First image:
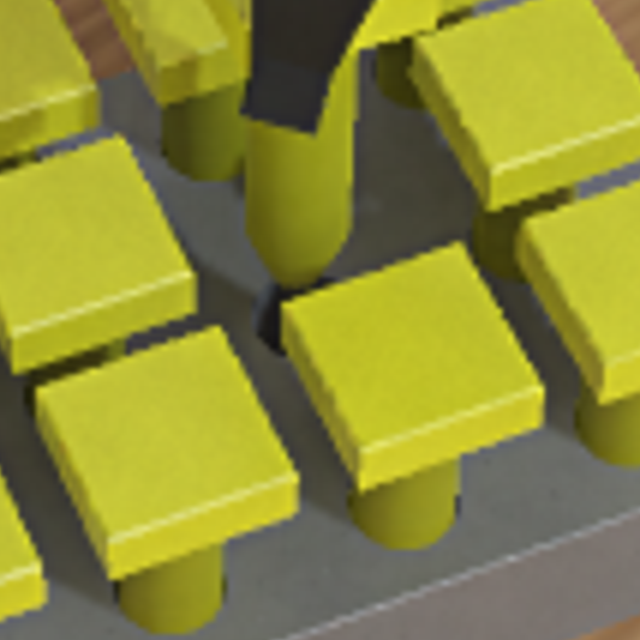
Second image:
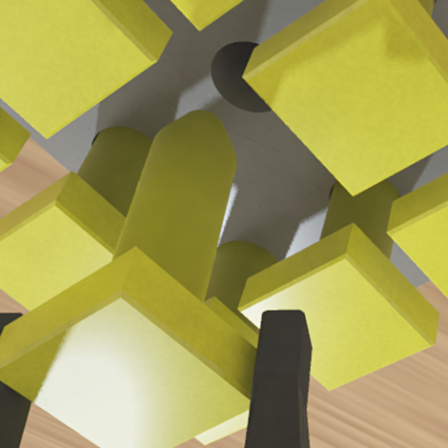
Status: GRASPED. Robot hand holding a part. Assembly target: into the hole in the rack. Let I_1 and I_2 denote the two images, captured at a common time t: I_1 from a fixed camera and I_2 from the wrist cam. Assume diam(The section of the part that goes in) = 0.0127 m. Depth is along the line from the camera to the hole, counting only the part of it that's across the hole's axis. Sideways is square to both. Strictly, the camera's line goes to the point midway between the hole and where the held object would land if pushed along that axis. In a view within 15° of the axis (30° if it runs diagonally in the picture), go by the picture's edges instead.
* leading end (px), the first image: (295, 267)
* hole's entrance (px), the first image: (303, 315)
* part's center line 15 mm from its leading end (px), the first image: (298, 182)
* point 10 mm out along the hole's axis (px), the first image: (304, 267)
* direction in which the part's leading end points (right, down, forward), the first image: [-0.01, 0.67, 0.75]
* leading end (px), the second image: (203, 127)
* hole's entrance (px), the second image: (251, 77)
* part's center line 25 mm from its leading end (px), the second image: (172, 230)
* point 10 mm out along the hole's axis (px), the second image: (237, 111)
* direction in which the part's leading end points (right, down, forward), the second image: [0.00, -0.72, 0.70]
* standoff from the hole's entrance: 15 mm
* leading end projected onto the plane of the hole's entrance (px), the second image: (226, 75)
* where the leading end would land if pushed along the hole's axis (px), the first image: (294, 341)
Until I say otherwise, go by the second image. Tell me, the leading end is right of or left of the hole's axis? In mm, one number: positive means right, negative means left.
-4
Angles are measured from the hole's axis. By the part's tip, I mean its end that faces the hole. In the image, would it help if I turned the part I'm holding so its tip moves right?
Yes
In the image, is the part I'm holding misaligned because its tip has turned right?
No
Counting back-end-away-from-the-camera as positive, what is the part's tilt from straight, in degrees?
-2.5 degrees
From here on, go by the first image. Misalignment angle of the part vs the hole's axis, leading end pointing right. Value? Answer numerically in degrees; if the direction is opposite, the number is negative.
-0.8
